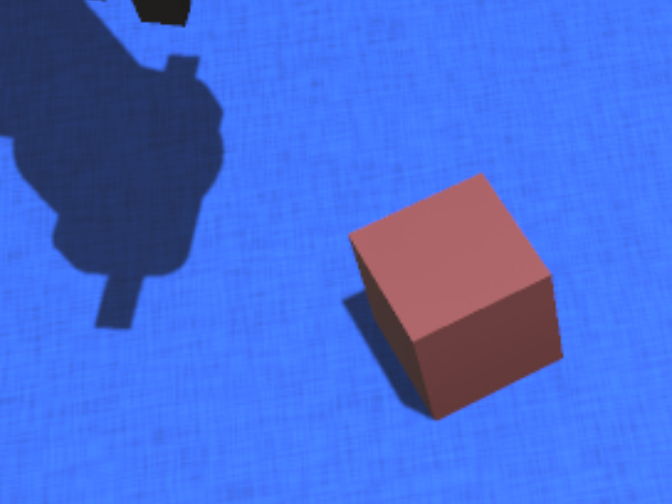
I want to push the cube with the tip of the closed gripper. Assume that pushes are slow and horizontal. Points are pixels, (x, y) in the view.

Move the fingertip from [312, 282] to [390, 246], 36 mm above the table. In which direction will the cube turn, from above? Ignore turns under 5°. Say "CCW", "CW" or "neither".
CW
